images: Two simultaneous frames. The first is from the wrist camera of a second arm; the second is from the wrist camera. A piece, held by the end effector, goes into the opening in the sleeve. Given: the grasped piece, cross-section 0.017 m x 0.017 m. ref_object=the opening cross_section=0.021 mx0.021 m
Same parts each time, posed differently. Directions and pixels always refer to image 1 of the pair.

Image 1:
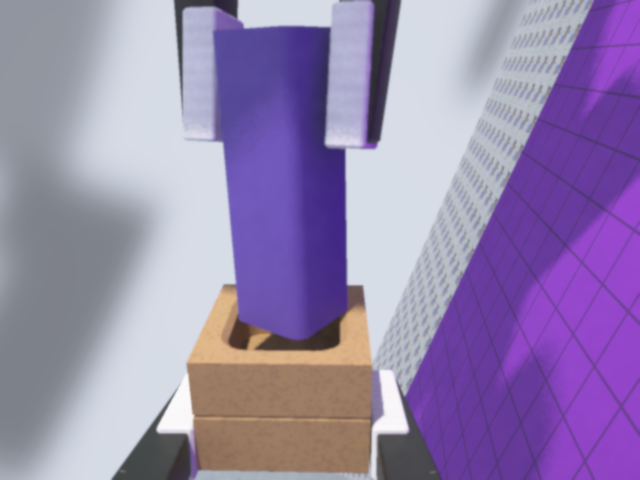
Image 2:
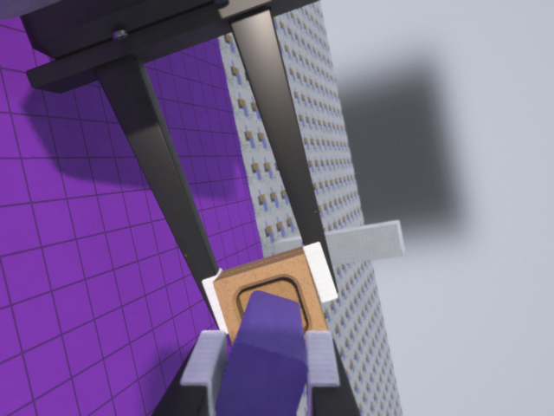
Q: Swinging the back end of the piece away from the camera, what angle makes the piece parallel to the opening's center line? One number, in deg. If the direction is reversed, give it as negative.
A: -1
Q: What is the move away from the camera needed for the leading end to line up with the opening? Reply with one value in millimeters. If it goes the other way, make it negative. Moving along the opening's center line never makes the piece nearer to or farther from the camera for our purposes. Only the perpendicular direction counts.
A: -2
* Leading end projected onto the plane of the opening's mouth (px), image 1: (293, 314)
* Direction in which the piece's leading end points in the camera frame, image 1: [0.03, 0.94, 0.34]
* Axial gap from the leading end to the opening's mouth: 0 mm

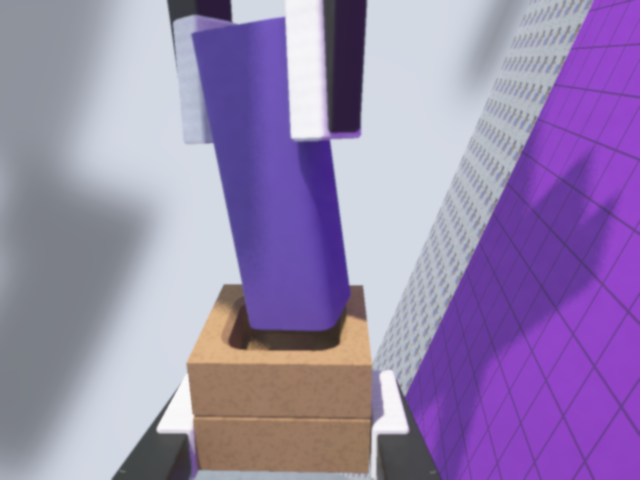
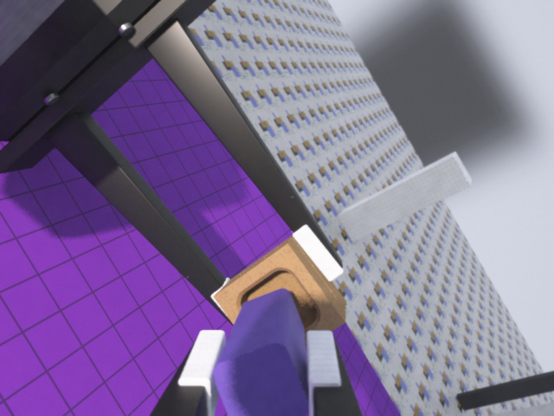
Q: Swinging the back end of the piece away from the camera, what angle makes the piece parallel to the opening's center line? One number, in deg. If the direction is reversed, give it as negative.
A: -2
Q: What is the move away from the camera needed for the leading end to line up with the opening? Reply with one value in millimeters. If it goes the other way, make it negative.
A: -1
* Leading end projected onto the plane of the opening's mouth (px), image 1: (302, 314)
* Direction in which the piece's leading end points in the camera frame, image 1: [0.14, 0.94, 0.32]
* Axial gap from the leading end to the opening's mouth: 1 mm

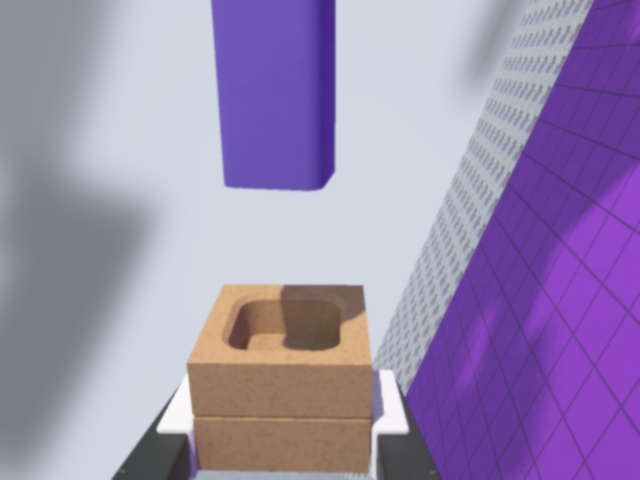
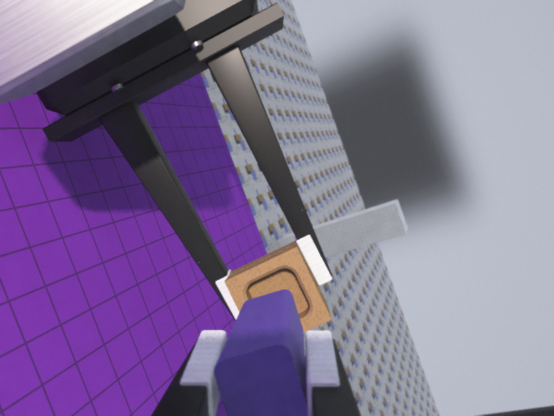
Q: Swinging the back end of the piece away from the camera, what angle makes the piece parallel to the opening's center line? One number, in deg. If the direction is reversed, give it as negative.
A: 0
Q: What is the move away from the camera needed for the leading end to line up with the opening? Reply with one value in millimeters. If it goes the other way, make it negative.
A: 1
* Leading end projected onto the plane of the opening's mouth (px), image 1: (287, 320)
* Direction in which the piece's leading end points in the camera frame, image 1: [0.01, 0.94, 0.35]
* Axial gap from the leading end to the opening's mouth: 28 mm

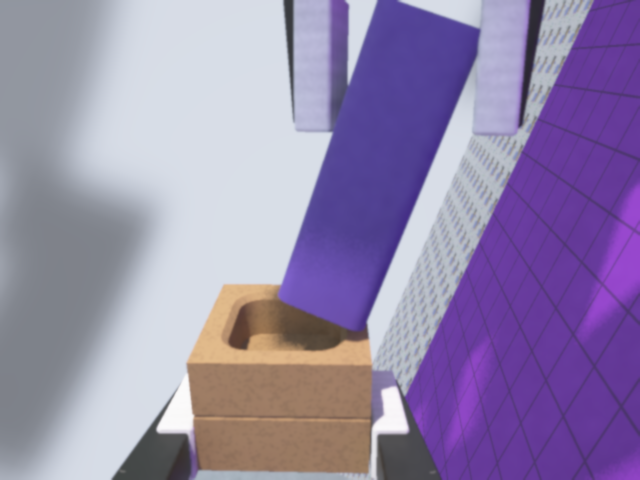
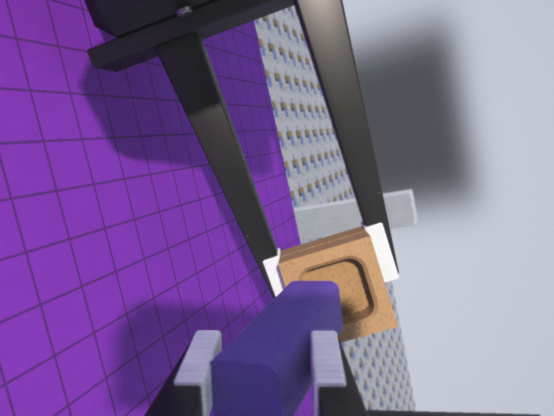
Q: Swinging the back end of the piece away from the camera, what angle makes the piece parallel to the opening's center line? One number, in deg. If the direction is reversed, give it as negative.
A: 1
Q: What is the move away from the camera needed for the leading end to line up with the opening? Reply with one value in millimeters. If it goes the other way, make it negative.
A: 0
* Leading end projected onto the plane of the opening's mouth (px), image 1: (327, 318)
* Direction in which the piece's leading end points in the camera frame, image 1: [-0.31, 0.89, 0.34]
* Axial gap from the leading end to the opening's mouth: 4 mm

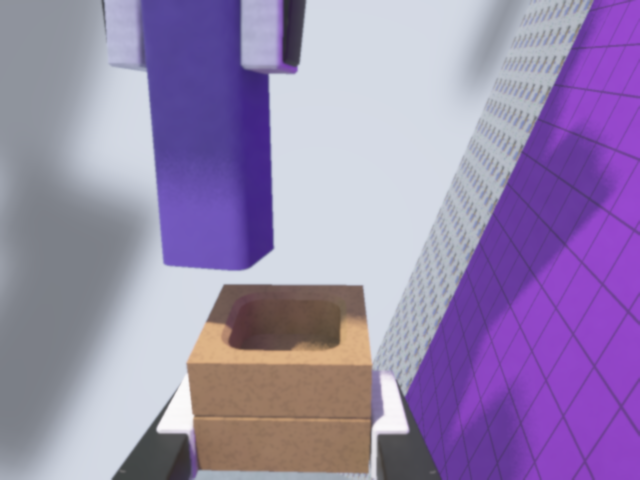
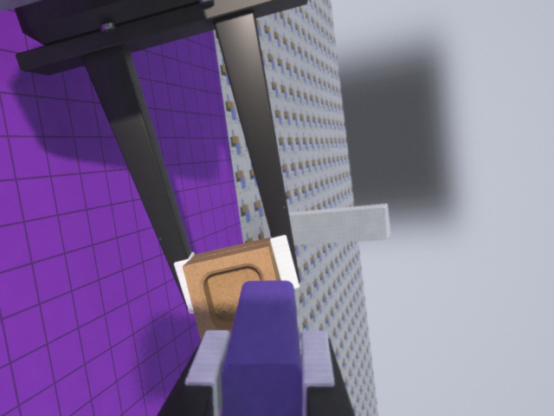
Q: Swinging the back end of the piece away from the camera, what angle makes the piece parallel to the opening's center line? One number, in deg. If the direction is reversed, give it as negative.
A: -6
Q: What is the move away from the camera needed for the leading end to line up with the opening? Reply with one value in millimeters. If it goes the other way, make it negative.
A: -3
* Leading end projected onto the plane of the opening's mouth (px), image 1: (225, 315)
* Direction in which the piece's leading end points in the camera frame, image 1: [0.01, 0.97, 0.25]
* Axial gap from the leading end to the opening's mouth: 13 mm
